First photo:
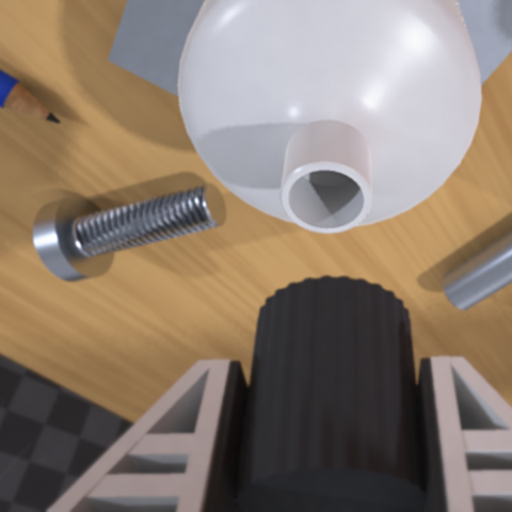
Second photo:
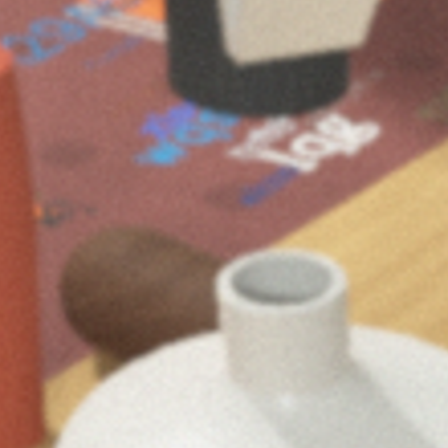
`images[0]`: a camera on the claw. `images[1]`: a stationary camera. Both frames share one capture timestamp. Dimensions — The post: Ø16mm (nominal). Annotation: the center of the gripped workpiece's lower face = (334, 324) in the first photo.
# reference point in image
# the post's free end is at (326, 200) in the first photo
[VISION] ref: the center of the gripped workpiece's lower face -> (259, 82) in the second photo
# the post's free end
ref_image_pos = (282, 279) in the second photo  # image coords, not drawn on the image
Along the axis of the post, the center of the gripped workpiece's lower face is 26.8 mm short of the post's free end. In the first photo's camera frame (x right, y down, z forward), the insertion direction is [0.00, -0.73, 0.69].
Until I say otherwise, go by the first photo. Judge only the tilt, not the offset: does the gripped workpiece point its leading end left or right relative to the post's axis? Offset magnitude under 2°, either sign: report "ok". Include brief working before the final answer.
Leading end at (334, 324)
20 mm back along its center line: (332, 468)
If it were straight, that would be at (330, 466)
The difference has a component of 2.3 px right
At about 8.78 px/mm, that's 2.3 / 8.78 = 0.3 mm
Its rear end leans asin(0.3 / 20) = 1° that way, so its leading end points left
Answer: ok
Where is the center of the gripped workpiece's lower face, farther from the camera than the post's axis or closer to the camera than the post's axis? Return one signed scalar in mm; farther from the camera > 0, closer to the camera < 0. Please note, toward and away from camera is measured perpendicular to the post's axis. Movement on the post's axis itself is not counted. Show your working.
The first photo: leading end at (334, 324), post at (326, 200)
The second photo: leading end at (259, 82), post at (282, 279)
Let g be the gap along the axis, d the offset away from the first photo's camera, and s the offset to the right in the first photo
s ≈ 2.0 mm
In the first photo it looks 16.9 mm out along the axis: 0.64 g + 0.76 d - 0.01 s = 16.9
In the second photo it looks -0.9 mm across the axis (right is positive): 0.97 d - 0.24 s = -0.9
Solving: g = 27.0 mm, d = -0.4 mm
Answer: -0.4
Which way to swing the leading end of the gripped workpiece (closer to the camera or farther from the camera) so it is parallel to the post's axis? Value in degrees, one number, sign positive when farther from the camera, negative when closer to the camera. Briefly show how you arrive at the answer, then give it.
Leading end at (334, 324)
20 mm back along its center line: (332, 468)
If it were straight, that would be at (330, 466)
The difference has a component of 2.5 px farther from the camera
At about 3.62 px/mm, that's 2.5 / 3.62 = 0.7 mm
Its rear end leans asin(0.7 / 20) = 2° that way, so its leading end points closer to the camera
Answer: 2
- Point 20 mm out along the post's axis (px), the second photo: (272, 140)
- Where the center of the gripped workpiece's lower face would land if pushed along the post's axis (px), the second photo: (274, 273)
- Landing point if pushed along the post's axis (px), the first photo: (337, 199)
